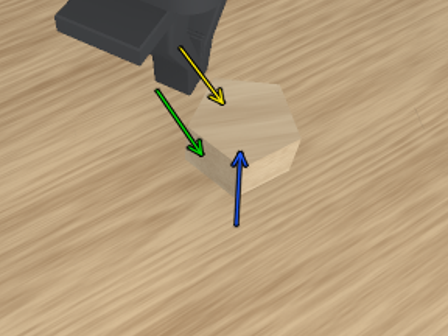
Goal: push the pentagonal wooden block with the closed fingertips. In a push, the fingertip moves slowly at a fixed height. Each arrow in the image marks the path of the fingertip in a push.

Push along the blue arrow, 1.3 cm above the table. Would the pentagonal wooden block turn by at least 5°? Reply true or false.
false
